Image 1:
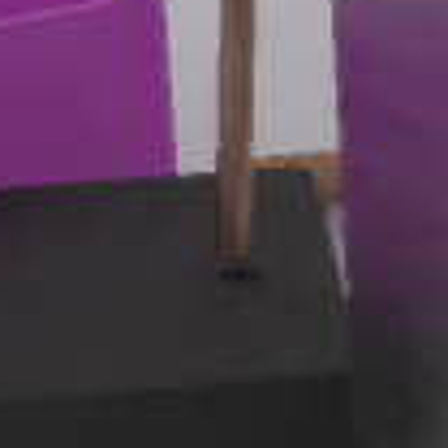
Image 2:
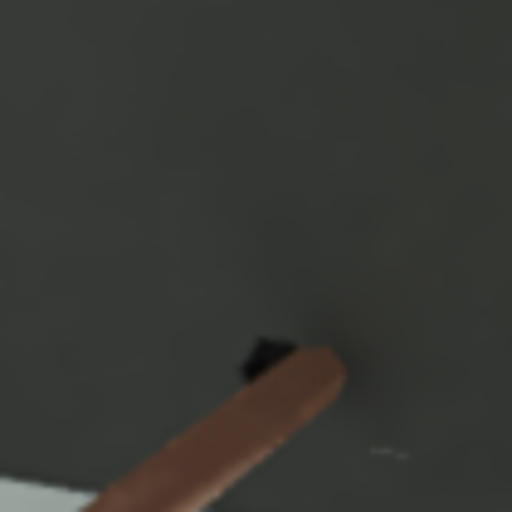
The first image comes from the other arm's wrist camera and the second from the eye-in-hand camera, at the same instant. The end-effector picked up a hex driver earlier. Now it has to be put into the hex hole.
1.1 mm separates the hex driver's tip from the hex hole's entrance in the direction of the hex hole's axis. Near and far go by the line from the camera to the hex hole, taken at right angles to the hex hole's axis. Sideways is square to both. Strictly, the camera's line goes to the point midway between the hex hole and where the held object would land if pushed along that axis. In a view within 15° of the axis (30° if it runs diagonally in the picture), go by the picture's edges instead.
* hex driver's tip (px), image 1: (232, 255)
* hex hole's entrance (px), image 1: (239, 274)
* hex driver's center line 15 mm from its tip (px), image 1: (235, 136)
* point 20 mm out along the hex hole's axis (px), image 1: (229, 113)
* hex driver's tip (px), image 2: (319, 372)
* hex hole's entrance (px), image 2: (271, 372)
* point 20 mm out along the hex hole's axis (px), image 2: (166, 426)
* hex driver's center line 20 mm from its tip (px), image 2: (215, 452)
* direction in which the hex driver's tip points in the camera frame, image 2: [0.55, -0.25, 0.80]
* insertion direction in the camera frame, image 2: [0.55, -0.17, 0.82]
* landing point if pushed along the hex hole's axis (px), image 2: (324, 369)
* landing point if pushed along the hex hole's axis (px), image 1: (232, 264)

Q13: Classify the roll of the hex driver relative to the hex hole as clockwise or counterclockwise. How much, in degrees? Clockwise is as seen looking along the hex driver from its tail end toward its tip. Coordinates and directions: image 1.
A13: 12 deg counterclockwise

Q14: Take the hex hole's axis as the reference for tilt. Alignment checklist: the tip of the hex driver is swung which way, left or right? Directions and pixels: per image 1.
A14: left

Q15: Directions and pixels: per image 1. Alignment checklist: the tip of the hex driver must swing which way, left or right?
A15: right

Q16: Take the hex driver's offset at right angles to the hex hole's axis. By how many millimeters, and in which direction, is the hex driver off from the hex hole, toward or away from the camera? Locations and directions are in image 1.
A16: 4.0 mm away from the camera

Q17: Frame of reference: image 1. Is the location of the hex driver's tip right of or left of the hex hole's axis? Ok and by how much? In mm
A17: 0.8 mm left

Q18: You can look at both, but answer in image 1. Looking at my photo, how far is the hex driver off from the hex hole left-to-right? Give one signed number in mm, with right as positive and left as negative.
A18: -0.8 mm
